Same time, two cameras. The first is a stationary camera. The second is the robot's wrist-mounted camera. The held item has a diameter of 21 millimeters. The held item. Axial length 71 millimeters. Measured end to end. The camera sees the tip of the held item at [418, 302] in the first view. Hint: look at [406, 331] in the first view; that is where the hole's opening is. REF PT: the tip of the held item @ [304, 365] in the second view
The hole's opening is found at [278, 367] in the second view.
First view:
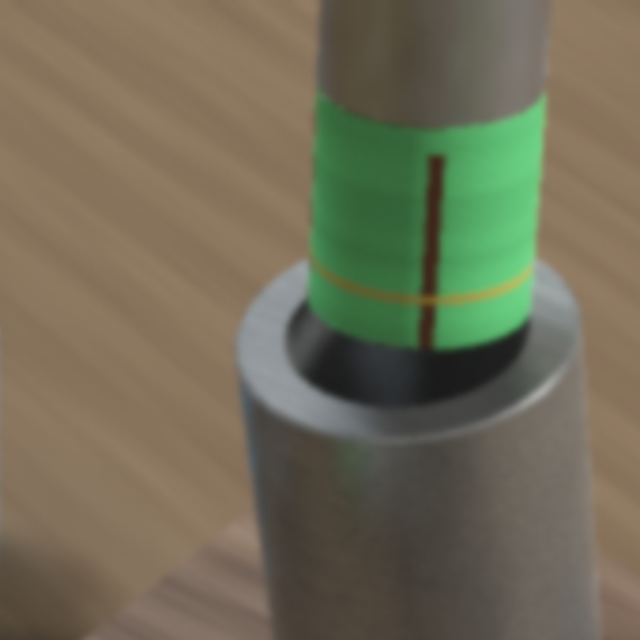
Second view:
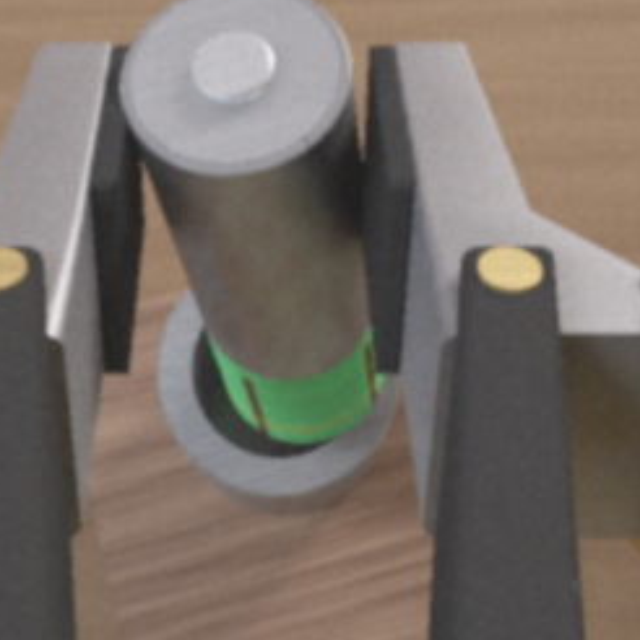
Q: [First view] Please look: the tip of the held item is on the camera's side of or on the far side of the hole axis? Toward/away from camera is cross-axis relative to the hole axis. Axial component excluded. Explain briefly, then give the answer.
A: Tip at [418, 302], hole at [406, 331]
Gap along the axis ≈ 5.6 mm
Pushed straight in, it lands at [423, 350]
Its miss has a component of 21.0 px towards the camera
Scale that way ≈ 6.34 px/mm
Offset = 21.0 / 6.34 = 3.3 mm
=> camera's side
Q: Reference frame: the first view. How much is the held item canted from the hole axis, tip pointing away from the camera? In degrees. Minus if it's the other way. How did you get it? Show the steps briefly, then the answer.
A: If it were straight, the held item would be seen about 54° from end-on
It's seen about 65° from end-on
Its back end leans 65 - 54 = 11° away from the camera, so its tip points towards the camera
=> -11
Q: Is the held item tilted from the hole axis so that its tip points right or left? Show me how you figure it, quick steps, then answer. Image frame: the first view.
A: Tip at [418, 302]
20 mm back along its center line: [429, 102]
If it were straight, that would be at [401, 124]
The difference has a component of 30.6 px right
At about 10.97 px/mm, that's 30.6 / 10.97 = 2.8 mm
Its back end leans asin(2.8 / 20) = 8° that way, so its tip points left
=> left
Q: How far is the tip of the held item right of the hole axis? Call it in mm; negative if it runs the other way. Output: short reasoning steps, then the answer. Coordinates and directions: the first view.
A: Tip at [418, 302], hole at [406, 331]
Gap along the axis ≈ 5.6 mm
Pushed straight in, it lands at [423, 350]
Its miss has a component of 14.4 px right
Scale that way ≈ 10.51 px/mm
Offset = 14.4 / 10.51 = 1.4 mm
=> 1.4
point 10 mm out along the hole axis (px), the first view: [398, 245]
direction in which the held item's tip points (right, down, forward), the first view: [-0.03, 0.83, 0.56]
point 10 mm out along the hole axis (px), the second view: [277, 355]
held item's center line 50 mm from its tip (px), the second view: [260, 180]
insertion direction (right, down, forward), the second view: [0.03, 0.39, 0.92]
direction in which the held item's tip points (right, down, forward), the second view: [0.12, 0.58, 0.81]
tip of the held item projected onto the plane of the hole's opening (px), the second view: [304, 371]
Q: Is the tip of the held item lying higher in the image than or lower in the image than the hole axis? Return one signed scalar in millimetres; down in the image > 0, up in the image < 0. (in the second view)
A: 0.5
